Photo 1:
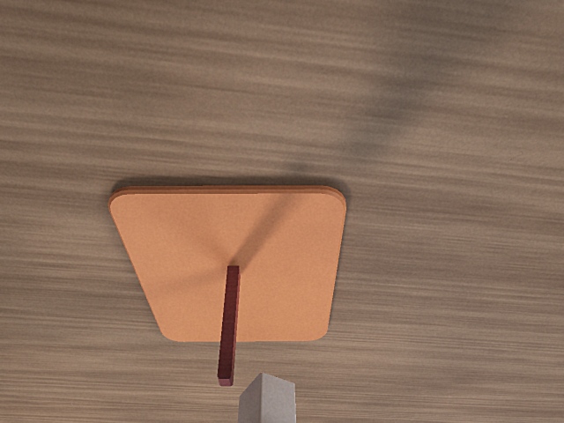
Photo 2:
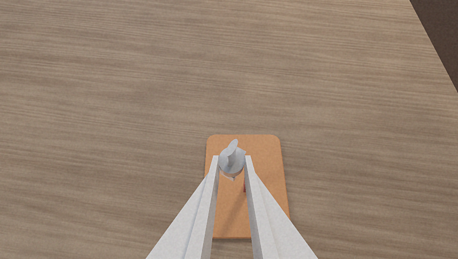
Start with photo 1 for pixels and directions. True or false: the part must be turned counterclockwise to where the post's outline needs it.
True
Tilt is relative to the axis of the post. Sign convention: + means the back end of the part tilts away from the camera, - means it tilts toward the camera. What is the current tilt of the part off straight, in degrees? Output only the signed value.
-13.4
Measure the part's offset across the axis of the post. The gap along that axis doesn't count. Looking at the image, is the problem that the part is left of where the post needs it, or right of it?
It's right of it.
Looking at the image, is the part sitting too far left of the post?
No
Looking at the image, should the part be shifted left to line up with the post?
Yes
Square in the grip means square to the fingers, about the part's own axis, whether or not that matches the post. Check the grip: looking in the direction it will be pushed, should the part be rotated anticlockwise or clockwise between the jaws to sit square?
It should be rotated anticlockwise between the jaws.
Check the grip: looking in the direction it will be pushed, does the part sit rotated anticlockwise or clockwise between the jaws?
It sits rotated clockwise between the jaws.
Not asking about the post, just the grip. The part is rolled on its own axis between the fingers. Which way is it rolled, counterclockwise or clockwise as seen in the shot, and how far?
Clockwise, 30.3°
